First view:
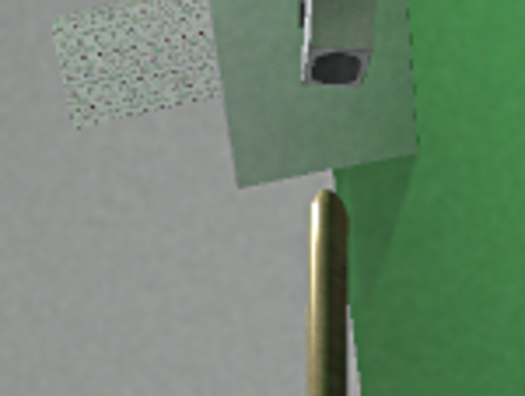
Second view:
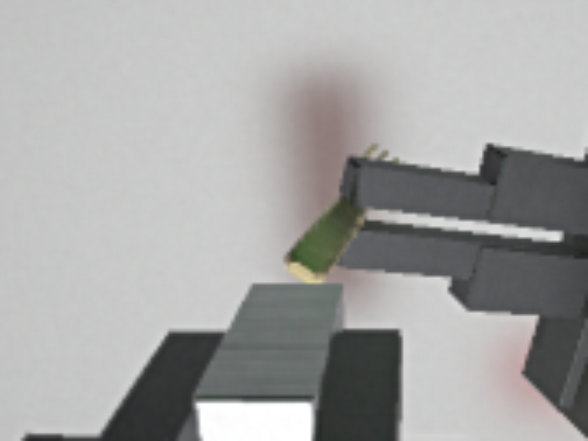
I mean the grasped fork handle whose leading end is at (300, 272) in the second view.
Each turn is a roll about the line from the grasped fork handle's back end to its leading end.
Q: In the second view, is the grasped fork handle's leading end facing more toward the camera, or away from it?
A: toward
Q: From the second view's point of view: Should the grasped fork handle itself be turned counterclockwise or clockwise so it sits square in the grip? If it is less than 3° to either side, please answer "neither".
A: counterclockwise
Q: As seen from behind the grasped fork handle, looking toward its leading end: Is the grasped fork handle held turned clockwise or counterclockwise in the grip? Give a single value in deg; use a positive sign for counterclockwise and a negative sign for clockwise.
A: 19
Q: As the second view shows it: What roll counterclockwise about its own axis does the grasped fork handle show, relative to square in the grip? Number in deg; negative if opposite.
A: -19
